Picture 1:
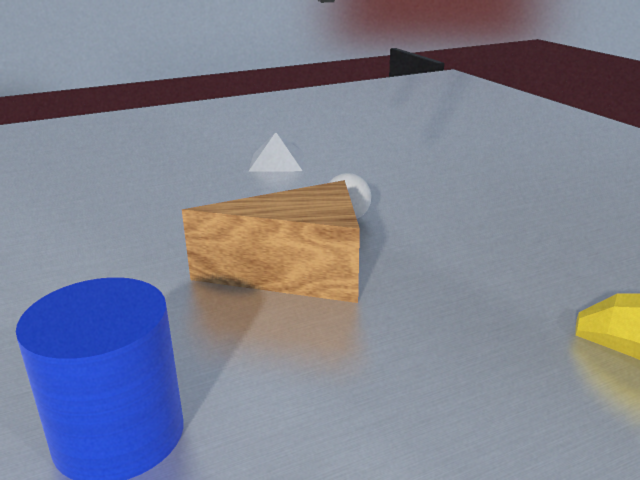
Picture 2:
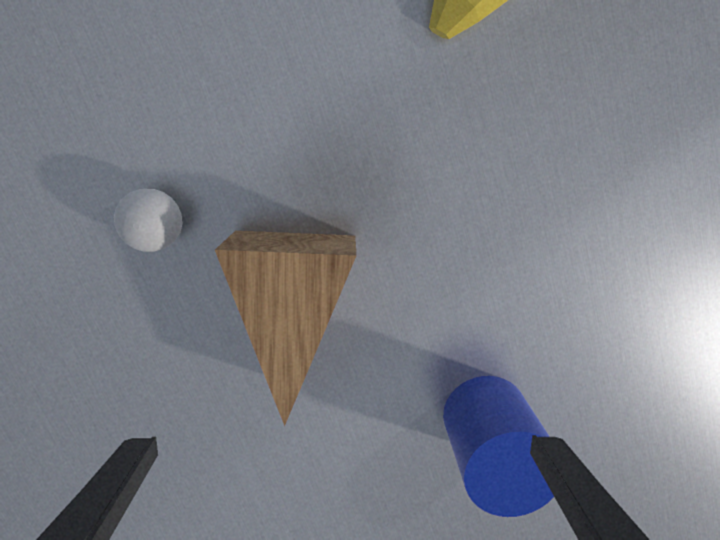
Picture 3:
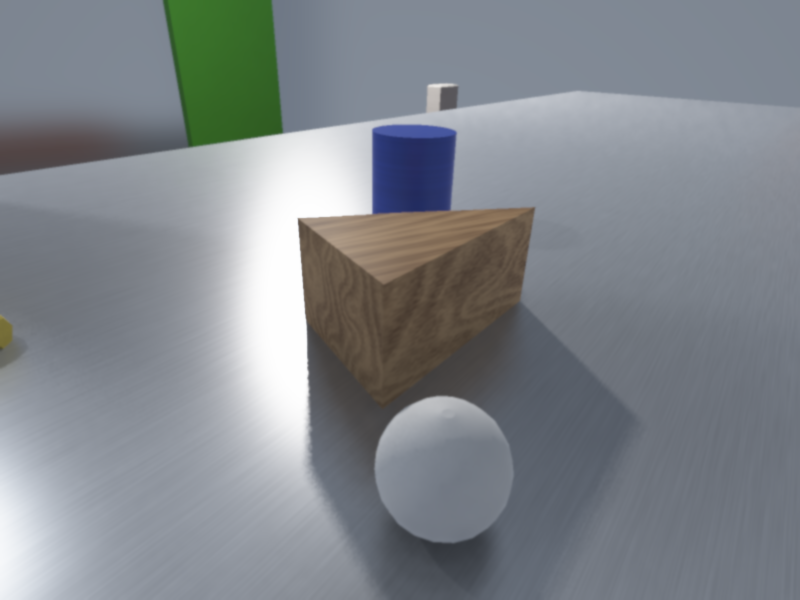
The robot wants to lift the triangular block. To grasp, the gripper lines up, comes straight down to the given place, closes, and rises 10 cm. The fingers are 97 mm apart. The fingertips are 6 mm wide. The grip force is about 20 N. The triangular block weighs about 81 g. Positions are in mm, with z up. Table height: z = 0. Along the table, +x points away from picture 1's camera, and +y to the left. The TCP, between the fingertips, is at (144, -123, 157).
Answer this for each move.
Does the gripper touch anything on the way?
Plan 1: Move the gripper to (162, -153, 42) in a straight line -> No
